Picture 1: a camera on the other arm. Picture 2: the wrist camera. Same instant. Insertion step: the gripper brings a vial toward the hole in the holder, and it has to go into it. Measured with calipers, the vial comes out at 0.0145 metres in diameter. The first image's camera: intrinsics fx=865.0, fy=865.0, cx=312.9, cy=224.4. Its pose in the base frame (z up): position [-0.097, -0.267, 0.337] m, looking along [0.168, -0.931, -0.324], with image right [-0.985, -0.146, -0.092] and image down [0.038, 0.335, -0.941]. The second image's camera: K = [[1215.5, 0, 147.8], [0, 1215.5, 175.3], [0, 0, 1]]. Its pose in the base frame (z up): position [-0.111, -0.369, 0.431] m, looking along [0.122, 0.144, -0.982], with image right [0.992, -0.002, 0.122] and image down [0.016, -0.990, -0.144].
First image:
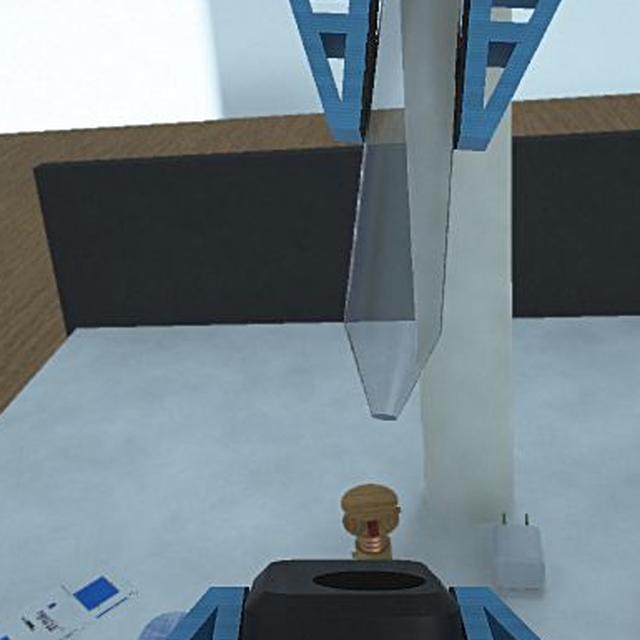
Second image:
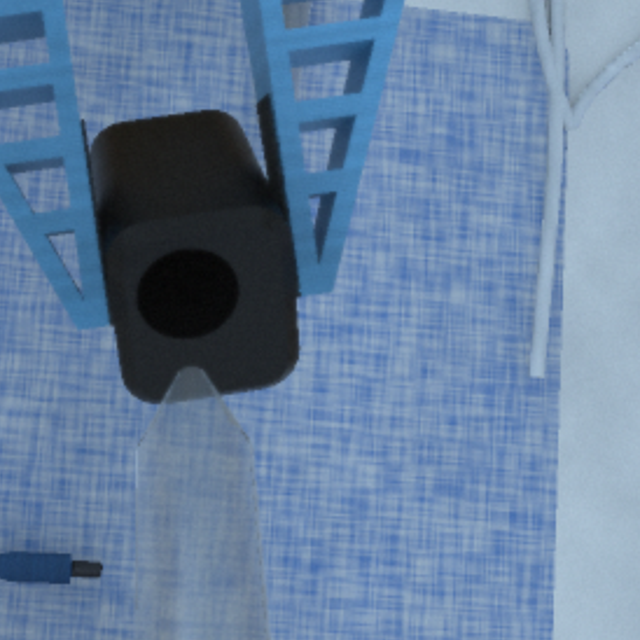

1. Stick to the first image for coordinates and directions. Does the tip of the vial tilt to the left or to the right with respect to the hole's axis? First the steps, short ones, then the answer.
Tip at (384, 417)
50 mm back along its center line: (411, 118)
If it were straight, that would be at (378, 83)
The difference has a component of 34.0 px to the right
At about 6.29 px/mm, that's 34.0 / 6.29 = 5.4 mm
Its back end leans asin(5.4 / 50) = 6° that way, so its tip points to the left
Answer: Left

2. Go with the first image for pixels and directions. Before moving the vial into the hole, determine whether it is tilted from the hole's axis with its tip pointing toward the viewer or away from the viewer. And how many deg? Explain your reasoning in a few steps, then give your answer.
If it were straight, the vial would be seen about 90° from end-on
It's seen about 104° from end-on
Its back end leans 104 - 90 = 14° away from the viewer, so its tip points toward the viewer
Answer: Toward, 14°

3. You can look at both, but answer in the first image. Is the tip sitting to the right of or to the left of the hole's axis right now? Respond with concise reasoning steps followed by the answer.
Tip at (384, 417), hole at (369, 580)
Gap along the axis ≈ 21.6 mm
Pushed straight in, it lands at (387, 580)
Its miss has a component of 18.3 px to the right
Scale that way ≈ 7.41 px/mm
Offset = 18.3 / 7.41 = 2.5 mm
Answer: Right

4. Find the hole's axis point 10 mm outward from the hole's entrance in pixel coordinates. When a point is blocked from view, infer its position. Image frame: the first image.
(368, 503)

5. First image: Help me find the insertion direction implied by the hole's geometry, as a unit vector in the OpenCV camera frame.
[0.00, 0.97, -0.22]

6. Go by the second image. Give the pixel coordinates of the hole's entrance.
(187, 294)

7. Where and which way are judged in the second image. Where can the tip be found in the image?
(191, 376)

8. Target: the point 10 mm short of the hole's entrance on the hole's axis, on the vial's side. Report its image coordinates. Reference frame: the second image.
(197, 329)

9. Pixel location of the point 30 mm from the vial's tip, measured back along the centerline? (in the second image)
(199, 575)

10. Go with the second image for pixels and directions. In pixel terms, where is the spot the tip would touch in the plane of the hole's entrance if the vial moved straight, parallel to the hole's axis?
(171, 294)
